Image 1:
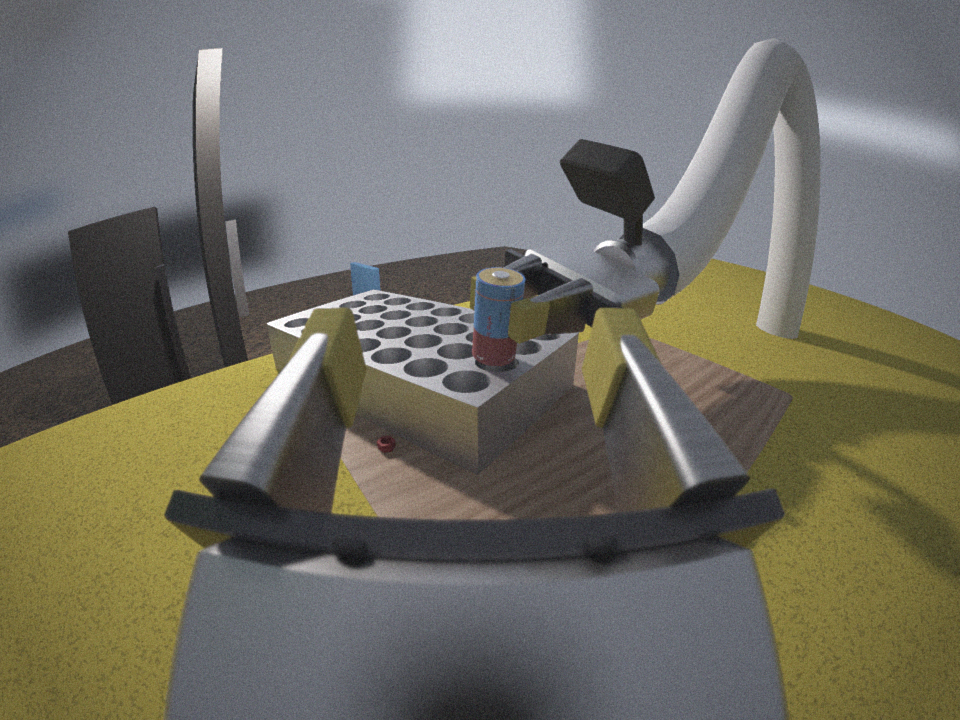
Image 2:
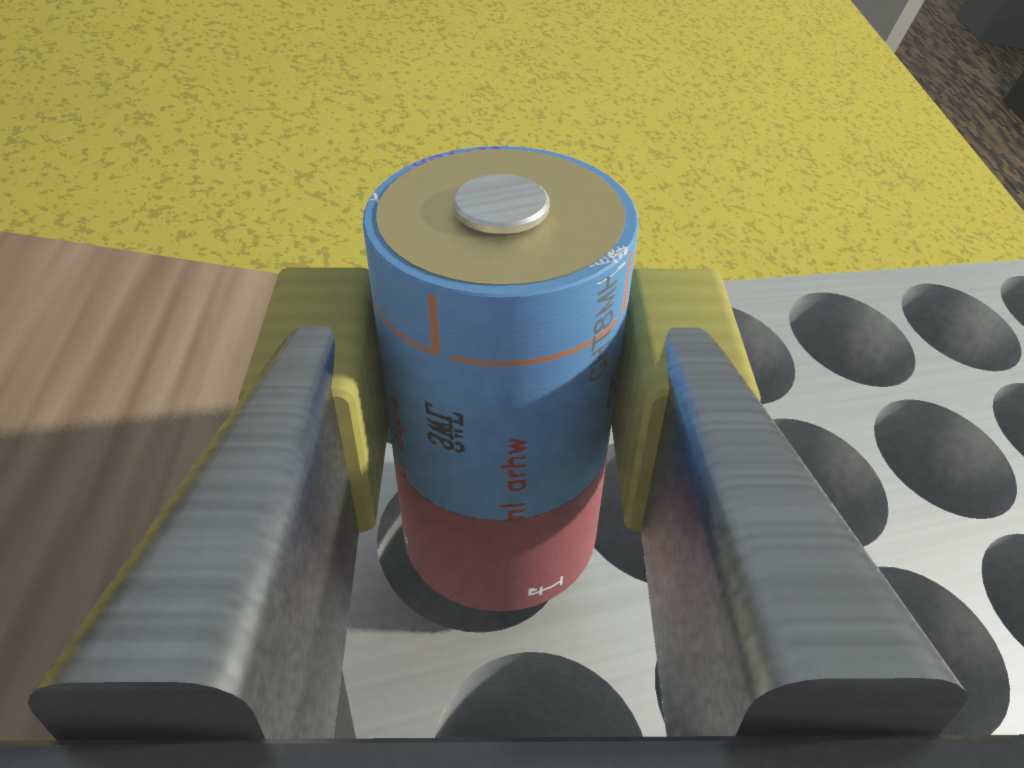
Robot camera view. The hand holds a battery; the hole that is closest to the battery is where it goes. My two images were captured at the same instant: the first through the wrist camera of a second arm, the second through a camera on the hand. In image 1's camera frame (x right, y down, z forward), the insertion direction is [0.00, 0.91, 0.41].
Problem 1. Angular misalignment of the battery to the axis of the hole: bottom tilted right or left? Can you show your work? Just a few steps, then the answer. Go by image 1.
Bottom at (493, 353)
50 mm back along its center line: (501, 276)
If it were straight, that would be at (494, 270)
The difference has a component of 6.2 px right
At about 1.85 px/mm, that's 6.2 / 1.85 = 3.4 mm
Its rear end leans asin(3.4 / 50) = 4° that way, so its bottom points left
=> Left
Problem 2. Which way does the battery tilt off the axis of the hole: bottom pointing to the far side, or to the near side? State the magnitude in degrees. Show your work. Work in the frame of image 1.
If it were straight, the battery would be seen about 67° from end-on
It's seen about 55° from end-on
Its rear end leans 67 - 55 = 12° to the near side, so its bottom points to the far side
=> Far side, 12 deg
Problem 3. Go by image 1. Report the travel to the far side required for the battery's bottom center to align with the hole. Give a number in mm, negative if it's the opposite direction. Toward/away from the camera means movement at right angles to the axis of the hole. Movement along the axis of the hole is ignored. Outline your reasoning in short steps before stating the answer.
Image 1: bottom at (493, 353), hole at (496, 362)
Image 2: bottom at (500, 527), hole at (472, 543)
Let g be the gap along the axis, d the offset away from image 1's camera, and s the offset to the right in image 1
s ≈ -1.9 mm
In image 1 it looks 5.1 mm out along the axis: 0.91 g + 0.42 d = 5.1
In image 2 it looks 3.0 mm across the axis (right is positive): 0.91 d - 0.41 s = 3.0
Solving: g = 4.5 mm, d = 2.4 mm
=> -2.4
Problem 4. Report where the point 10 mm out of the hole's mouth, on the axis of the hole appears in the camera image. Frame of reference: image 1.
(497, 346)
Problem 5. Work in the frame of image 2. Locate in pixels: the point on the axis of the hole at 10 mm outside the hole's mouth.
(485, 503)
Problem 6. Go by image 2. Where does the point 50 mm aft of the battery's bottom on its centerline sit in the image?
(500, 209)
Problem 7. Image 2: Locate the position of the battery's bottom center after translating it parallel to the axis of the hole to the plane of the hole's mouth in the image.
(493, 545)
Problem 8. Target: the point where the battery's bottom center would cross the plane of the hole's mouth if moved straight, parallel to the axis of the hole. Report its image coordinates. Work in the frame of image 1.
(493, 360)
